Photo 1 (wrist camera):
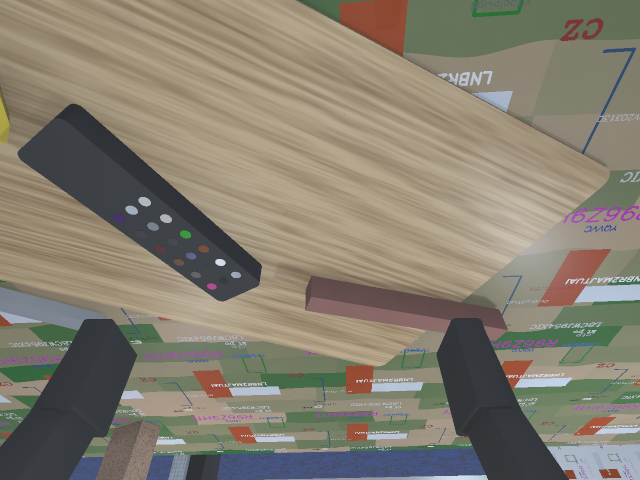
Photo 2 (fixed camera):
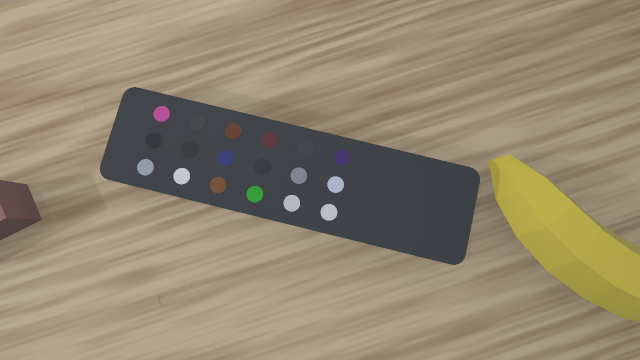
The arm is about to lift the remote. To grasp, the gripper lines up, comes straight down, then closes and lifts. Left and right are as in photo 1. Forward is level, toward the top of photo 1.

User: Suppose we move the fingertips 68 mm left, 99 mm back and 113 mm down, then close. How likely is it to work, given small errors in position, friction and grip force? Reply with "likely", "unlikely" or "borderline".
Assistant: borderline

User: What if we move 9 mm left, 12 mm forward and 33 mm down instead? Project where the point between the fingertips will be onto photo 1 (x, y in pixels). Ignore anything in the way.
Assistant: (263, 236)

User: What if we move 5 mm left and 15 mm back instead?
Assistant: (272, 361)
